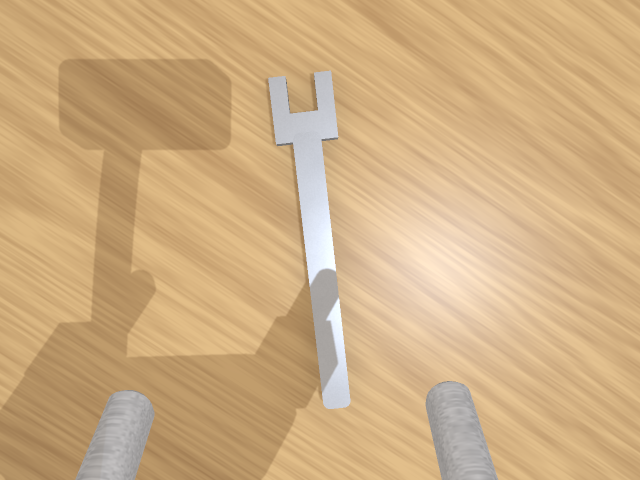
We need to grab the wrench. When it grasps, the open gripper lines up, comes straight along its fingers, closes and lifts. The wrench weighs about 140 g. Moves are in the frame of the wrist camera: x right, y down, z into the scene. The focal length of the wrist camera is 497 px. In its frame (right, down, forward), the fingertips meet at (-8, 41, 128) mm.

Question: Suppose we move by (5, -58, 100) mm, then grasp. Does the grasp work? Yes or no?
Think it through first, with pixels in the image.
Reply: Open fingertips: (238, 205) and (390, 200)
Their height above the table: 8 mm
Way in: clear.
The fingers overlap it by 3 mm from their tips.
They meet a corner or a slope.
That's too steep for friction to hold.
Answer: No

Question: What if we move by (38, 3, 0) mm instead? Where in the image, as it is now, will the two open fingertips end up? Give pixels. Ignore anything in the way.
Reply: (302, 413) and (573, 405)

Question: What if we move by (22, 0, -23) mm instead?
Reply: (223, 438) and (552, 429)
